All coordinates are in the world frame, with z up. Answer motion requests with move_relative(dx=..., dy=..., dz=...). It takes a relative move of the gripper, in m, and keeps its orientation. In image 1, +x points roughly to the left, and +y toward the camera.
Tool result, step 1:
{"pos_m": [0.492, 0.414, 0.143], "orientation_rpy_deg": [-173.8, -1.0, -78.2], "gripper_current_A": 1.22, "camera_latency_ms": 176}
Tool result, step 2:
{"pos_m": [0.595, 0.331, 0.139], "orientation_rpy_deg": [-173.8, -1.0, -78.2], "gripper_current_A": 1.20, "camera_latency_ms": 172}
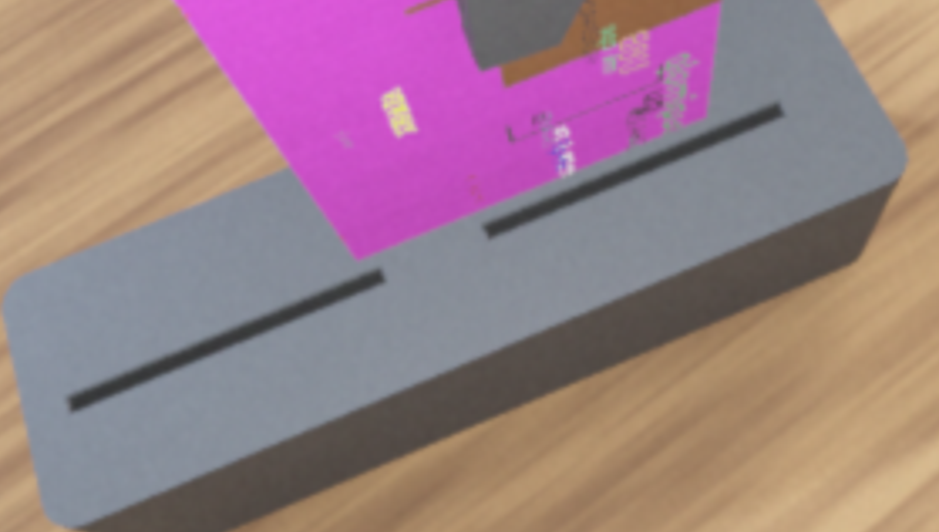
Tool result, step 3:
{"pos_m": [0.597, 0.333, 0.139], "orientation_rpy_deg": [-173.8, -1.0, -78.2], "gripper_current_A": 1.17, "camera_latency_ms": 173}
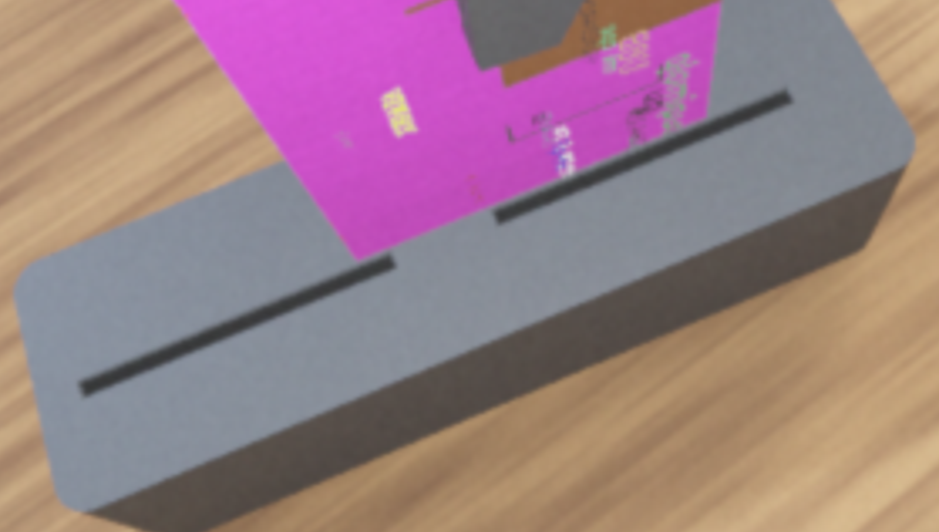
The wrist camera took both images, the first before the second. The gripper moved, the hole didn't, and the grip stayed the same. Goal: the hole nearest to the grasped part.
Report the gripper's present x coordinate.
0.597 m
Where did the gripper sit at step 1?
[0.492, 0.414, 0.143]
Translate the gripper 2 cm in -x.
move_relative(dx=-0.020, dy=0.000, dz=0.000)
